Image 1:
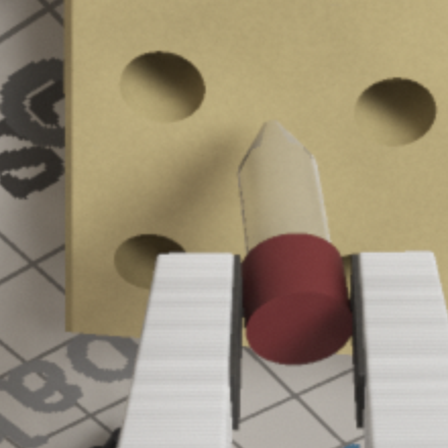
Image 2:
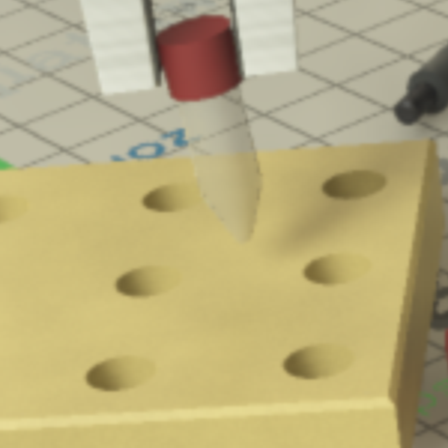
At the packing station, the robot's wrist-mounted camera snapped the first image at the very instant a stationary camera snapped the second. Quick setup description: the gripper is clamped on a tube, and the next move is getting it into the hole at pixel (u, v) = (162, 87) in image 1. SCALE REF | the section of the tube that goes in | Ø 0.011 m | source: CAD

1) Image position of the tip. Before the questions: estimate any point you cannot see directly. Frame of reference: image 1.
[271, 127]
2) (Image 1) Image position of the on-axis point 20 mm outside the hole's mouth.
[151, 173]
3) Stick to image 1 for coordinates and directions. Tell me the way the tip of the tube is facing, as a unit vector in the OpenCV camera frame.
[-0.13, -0.73, 0.67]
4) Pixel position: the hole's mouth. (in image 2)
[337, 268]
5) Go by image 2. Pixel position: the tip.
[244, 239]
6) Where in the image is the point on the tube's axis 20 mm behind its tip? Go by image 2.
[218, 133]
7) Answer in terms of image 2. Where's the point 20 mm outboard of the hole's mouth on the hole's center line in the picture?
[324, 164]
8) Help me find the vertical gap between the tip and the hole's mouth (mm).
6.7 mm
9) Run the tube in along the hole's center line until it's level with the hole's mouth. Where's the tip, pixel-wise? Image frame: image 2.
[249, 274]
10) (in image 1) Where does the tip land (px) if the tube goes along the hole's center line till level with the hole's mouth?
[271, 100]
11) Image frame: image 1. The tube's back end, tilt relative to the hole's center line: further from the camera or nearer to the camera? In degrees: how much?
further, 2°
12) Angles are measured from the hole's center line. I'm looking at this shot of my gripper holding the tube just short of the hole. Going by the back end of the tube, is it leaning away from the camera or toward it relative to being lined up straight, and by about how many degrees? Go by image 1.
Away from the camera, 2°
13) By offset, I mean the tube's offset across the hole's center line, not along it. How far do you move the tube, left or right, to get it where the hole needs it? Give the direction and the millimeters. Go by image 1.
15.8 mm left
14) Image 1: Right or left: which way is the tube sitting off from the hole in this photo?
right
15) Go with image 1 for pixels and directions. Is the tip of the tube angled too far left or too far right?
Too far left
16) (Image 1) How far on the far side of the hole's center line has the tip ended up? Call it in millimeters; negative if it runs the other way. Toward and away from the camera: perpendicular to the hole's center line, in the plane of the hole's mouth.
+0.5
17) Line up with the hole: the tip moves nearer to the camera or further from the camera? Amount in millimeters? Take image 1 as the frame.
nearer, 0.5 mm
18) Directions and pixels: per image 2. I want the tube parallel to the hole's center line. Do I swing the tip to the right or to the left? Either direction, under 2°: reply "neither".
left
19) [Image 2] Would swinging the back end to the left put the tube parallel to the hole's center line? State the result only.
no
